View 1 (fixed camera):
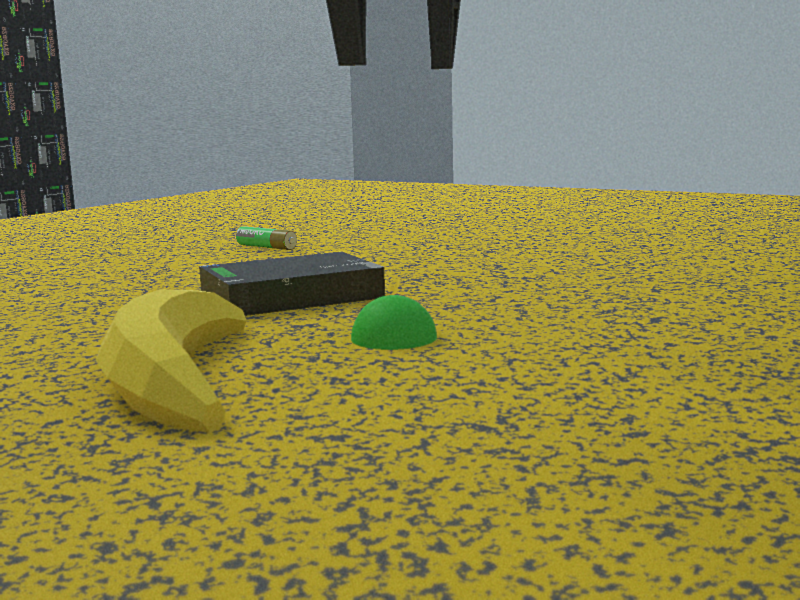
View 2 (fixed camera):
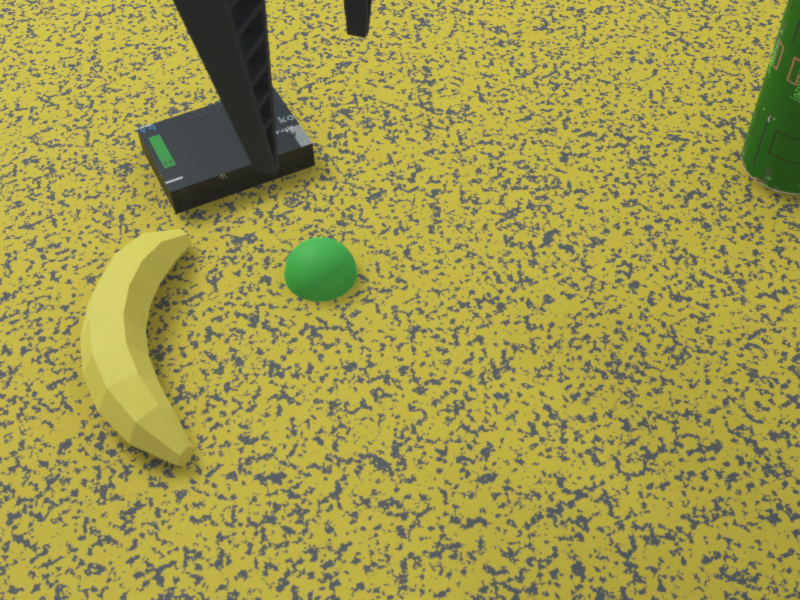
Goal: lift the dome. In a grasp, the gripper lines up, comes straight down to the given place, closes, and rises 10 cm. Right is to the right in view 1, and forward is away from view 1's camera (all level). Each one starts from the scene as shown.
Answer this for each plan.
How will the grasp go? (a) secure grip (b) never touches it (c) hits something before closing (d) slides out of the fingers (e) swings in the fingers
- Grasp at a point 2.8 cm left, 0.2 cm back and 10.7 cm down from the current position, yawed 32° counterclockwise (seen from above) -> b
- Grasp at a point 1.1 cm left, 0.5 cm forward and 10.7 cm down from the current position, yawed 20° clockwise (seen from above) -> d
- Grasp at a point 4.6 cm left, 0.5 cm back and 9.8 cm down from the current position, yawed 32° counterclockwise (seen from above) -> b
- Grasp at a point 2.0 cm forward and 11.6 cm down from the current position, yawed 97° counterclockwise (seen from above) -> d
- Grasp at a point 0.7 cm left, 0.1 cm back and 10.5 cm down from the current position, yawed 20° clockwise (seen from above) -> d
